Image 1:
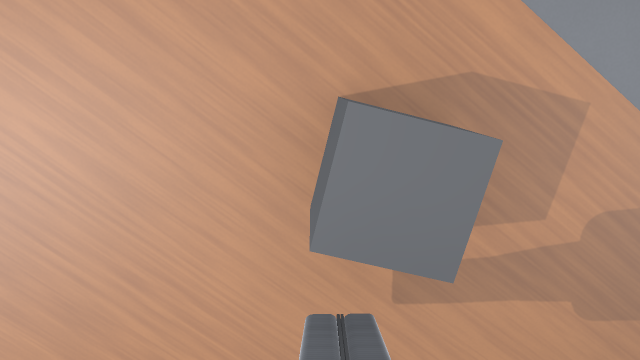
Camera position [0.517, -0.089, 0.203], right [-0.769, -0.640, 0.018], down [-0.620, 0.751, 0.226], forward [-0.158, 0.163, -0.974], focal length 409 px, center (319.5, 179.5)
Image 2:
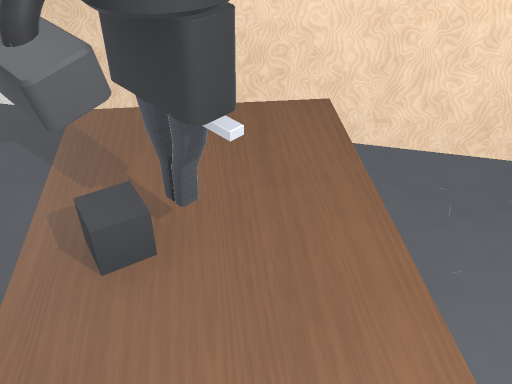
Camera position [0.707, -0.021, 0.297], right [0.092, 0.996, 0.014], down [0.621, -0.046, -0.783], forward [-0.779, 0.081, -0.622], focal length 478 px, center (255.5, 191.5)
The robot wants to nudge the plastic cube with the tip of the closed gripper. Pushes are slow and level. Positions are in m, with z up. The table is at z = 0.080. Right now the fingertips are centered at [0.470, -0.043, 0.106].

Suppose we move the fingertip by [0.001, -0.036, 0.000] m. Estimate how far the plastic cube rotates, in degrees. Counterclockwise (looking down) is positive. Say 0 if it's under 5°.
25

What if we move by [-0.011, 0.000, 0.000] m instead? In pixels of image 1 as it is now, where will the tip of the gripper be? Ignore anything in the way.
[370, 359]
